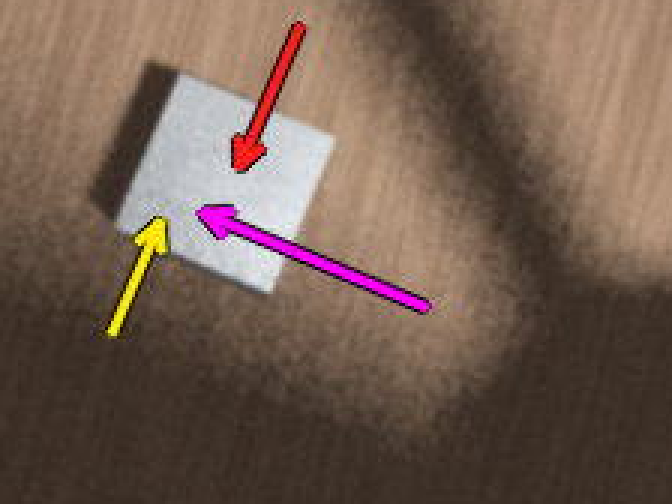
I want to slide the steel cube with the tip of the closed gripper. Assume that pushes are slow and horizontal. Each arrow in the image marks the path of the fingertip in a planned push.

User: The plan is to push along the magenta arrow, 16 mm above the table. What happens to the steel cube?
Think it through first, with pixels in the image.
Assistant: The push goes from (424, 306) to (204, 213).
In the image, it goes mostly left.
The center of mass is at (225, 194).
The push's line passes below the center of mass.
Pushing left, below the center of mass, turns it clockwise.
Answer: It slides, and turns clockwise by about 40° (seen from above).
